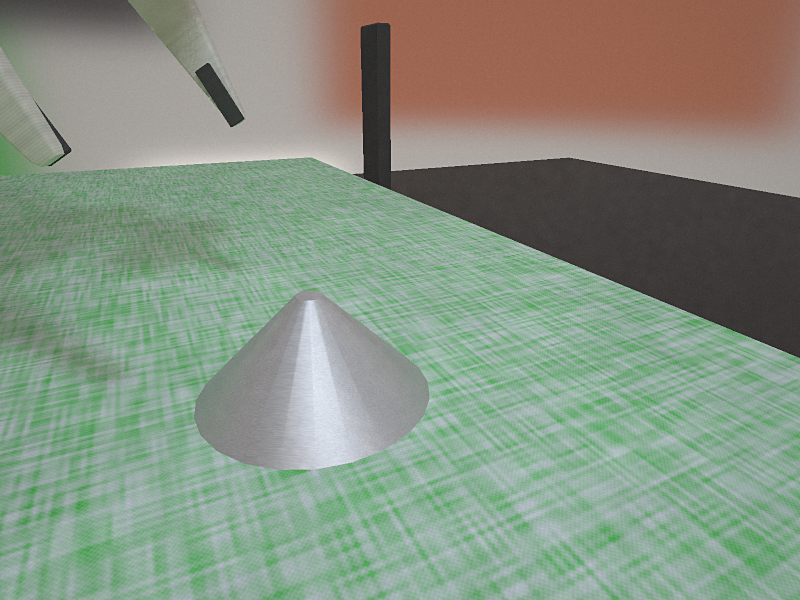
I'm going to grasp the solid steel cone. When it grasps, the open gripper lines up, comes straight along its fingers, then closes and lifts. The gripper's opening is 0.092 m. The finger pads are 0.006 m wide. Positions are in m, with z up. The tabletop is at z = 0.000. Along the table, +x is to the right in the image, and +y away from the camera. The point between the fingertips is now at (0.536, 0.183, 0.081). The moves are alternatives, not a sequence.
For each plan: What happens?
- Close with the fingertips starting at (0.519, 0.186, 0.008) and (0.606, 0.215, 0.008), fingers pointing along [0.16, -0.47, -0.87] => It slips out of the fingers as they lift.
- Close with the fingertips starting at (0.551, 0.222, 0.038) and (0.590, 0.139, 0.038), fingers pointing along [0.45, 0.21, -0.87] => The fingers miss it, and close on air.
